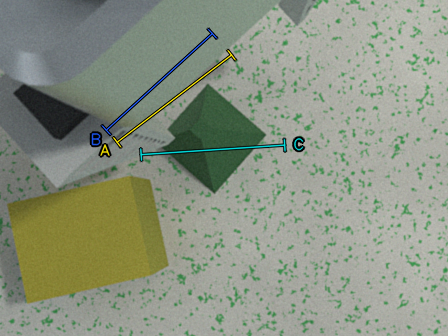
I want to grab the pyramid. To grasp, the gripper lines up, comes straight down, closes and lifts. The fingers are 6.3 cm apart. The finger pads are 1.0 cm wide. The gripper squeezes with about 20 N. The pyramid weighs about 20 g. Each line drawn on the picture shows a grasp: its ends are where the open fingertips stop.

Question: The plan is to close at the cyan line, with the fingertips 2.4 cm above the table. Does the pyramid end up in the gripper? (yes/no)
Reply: no
